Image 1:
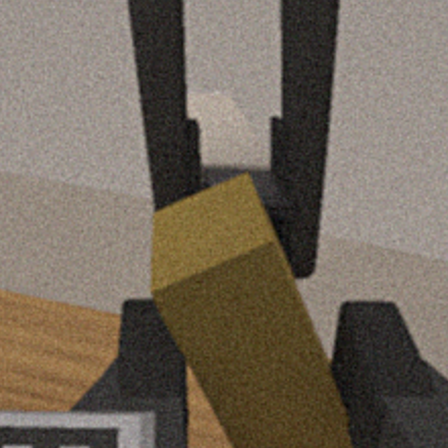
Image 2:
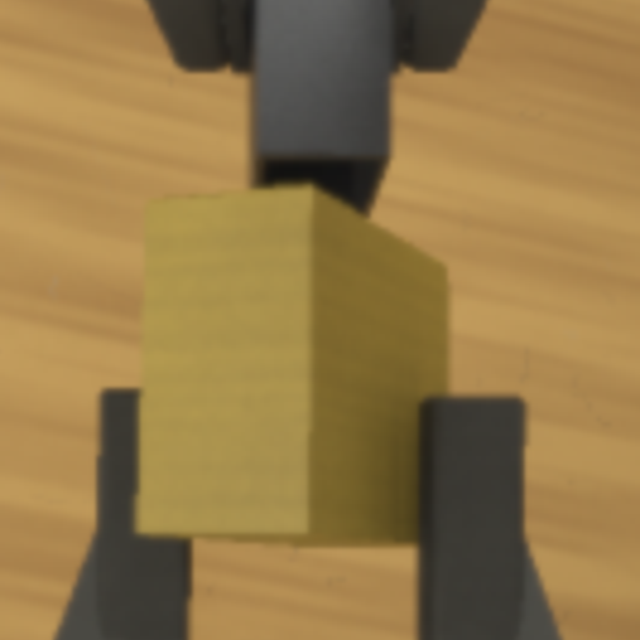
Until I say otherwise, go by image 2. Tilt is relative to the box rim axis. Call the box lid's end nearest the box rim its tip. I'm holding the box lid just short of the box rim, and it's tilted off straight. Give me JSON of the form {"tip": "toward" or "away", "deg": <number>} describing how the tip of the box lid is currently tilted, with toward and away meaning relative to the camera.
{"tip": "toward", "deg": 2}
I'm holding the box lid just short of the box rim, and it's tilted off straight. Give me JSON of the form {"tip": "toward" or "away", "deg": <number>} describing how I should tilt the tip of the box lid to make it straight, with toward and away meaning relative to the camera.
{"tip": "away", "deg": 2}
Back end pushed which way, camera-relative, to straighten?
Toward the camera.
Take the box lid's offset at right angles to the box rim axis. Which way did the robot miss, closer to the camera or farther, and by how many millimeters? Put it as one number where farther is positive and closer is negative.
-2.8 mm
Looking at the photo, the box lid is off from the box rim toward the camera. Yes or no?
Yes
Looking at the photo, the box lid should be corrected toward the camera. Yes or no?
No
